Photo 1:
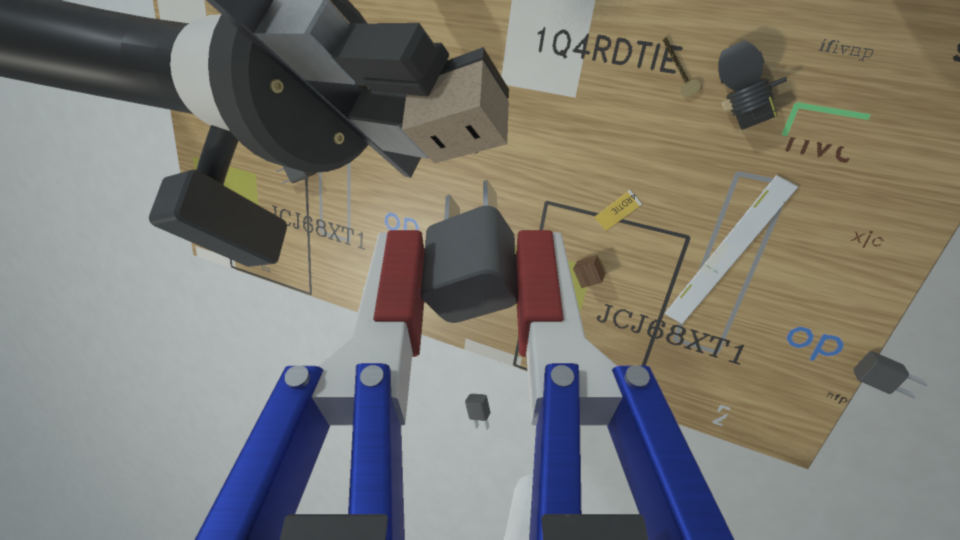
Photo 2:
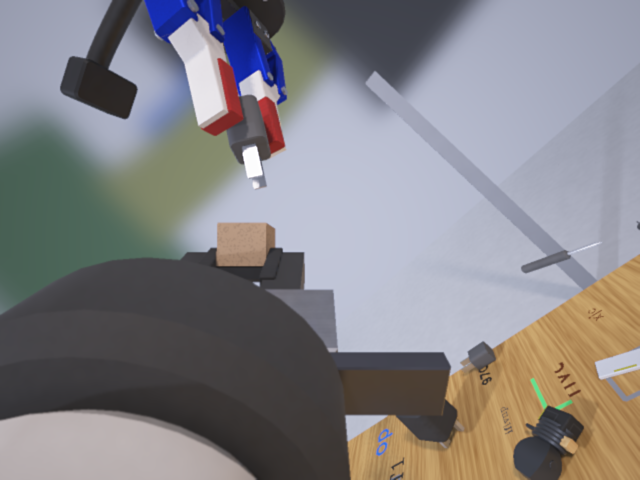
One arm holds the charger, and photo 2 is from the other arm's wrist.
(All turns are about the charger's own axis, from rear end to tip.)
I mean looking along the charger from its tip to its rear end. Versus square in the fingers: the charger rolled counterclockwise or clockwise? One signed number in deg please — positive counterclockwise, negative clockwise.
-27.3
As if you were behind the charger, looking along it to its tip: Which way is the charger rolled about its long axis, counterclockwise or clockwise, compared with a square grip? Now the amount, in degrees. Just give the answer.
Counterclockwise, 27.3 degrees
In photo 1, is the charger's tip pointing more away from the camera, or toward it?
Away
